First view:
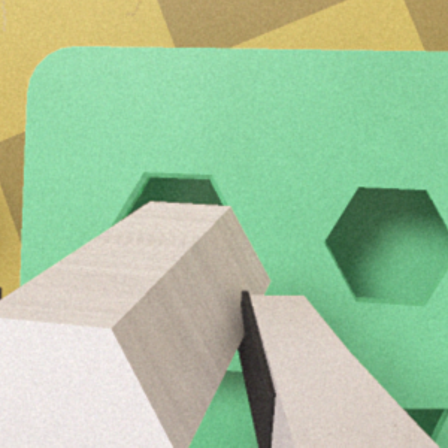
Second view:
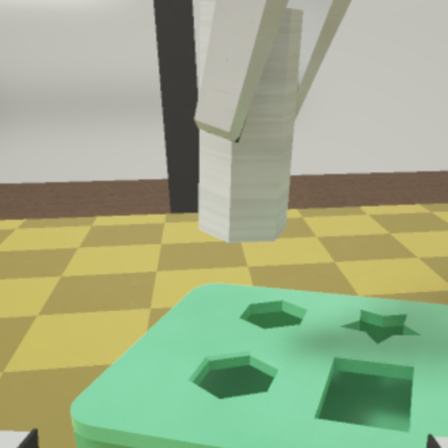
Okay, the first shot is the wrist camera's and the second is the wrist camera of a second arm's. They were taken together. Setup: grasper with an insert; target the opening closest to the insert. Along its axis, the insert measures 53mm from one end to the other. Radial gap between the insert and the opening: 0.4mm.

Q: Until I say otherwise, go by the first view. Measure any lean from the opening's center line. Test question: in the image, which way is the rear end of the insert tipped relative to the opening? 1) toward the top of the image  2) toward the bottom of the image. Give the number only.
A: 2

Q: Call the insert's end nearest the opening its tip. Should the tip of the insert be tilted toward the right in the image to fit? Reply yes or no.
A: no

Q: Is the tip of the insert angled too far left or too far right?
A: Too far right

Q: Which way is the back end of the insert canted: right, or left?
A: It's canted left.

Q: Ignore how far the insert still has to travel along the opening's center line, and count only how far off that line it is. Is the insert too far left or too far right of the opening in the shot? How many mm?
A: Right, 10.2 mm

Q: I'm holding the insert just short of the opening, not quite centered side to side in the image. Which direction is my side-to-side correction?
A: Leftward.

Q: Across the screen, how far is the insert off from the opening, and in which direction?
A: 10.2 mm to the right
